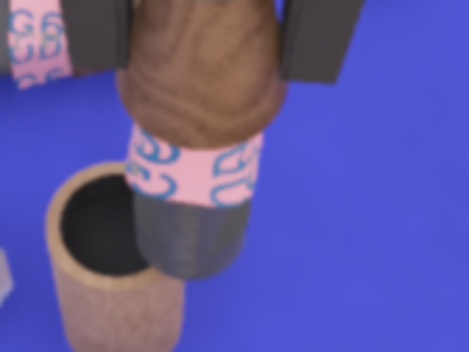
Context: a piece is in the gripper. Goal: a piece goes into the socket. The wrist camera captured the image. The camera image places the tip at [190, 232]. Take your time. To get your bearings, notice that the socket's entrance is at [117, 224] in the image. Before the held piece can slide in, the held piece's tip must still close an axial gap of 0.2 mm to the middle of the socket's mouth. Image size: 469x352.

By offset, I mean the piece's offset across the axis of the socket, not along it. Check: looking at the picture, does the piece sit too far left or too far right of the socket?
Too far right

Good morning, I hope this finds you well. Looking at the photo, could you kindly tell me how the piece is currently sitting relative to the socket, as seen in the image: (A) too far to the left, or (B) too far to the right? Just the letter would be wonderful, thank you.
B

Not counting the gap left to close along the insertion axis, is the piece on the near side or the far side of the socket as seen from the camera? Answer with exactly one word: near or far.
near

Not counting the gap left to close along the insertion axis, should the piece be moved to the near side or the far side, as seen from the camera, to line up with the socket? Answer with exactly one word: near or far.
far

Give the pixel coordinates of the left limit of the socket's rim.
[59, 223]

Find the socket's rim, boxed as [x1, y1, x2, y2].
[59, 173, 175, 277]

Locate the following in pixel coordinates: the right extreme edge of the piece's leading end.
[242, 232]

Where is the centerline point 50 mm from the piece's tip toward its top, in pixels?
[202, 77]

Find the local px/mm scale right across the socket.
5.4

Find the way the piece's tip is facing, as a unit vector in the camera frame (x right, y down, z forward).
[0.01, 0.43, 0.90]

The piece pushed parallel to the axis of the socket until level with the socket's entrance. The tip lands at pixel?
[190, 232]

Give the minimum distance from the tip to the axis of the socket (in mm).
13.6 mm
